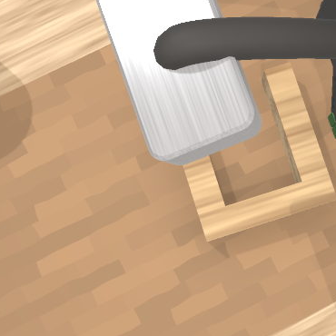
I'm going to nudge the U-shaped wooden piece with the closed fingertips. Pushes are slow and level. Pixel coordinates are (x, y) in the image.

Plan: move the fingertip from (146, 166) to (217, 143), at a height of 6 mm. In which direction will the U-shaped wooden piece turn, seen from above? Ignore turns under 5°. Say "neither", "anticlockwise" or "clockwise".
clockwise
